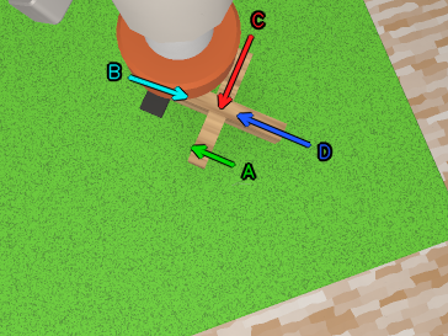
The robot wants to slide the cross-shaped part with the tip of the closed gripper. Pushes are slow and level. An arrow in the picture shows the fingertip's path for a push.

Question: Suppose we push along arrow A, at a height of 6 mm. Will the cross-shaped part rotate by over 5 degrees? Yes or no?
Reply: Yes
